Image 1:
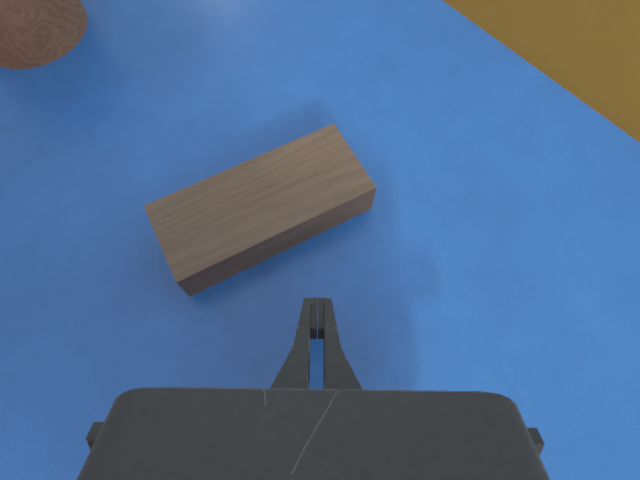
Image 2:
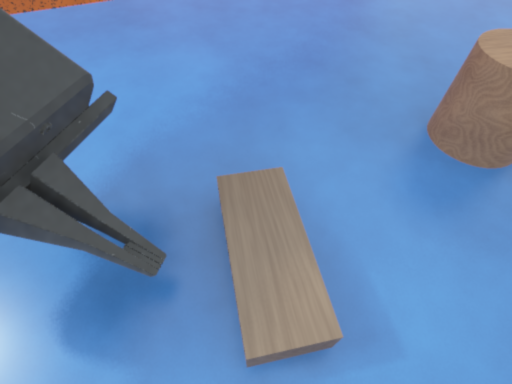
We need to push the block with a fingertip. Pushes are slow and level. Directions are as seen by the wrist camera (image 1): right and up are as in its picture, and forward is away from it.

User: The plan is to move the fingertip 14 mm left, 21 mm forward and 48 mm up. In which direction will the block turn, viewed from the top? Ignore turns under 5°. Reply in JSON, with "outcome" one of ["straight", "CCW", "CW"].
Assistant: {"outcome": "CCW"}
